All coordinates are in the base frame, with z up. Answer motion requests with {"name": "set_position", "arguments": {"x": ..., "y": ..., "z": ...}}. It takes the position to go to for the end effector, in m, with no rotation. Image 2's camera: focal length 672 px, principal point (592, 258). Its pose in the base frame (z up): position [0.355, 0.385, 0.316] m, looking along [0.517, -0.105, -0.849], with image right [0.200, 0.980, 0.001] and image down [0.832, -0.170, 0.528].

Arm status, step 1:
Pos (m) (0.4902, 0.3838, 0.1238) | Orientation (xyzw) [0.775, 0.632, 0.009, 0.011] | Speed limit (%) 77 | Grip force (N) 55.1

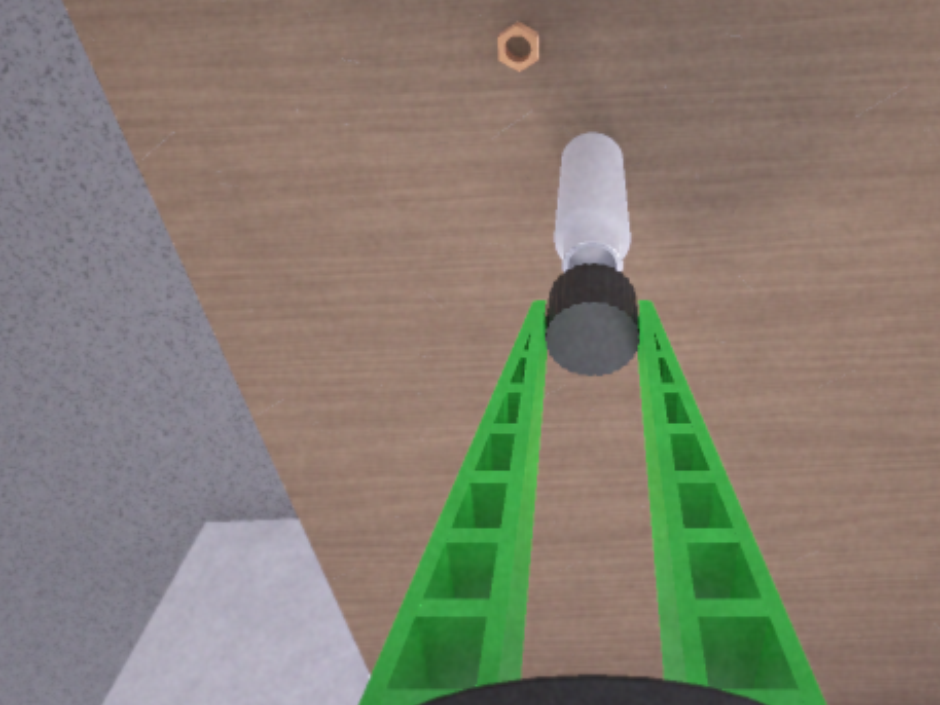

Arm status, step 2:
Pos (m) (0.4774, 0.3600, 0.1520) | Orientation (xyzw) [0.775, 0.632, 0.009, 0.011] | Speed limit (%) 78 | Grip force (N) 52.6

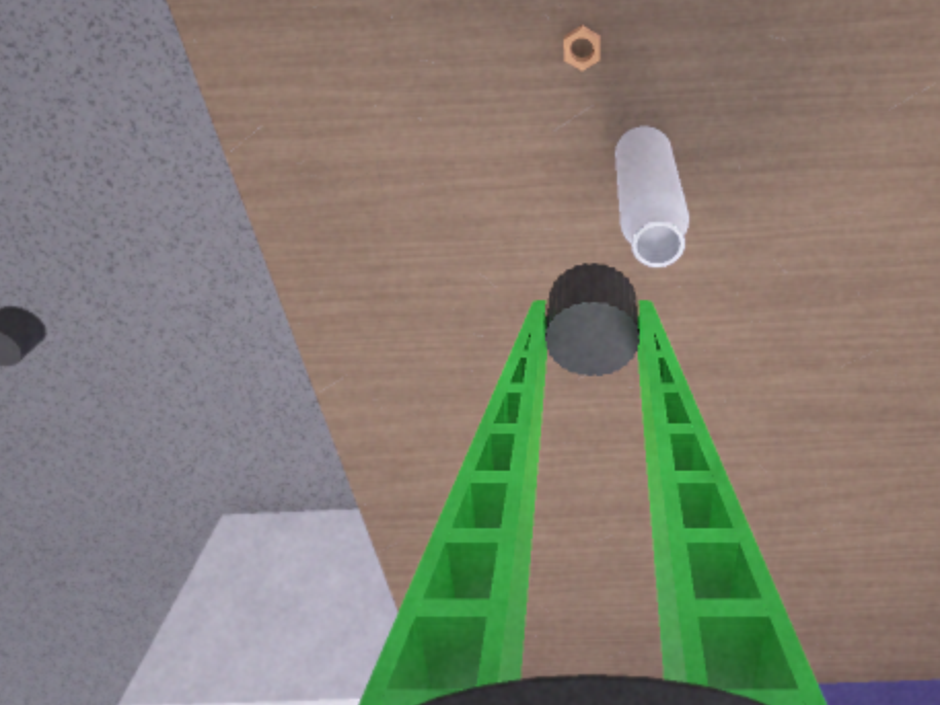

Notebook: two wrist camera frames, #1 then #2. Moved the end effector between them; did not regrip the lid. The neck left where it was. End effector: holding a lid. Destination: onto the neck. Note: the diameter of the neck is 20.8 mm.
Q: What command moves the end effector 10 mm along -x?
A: {"name": "set_position", "arguments": {"x": 0.4674, "y": 0.3600, "z": 0.1520}}
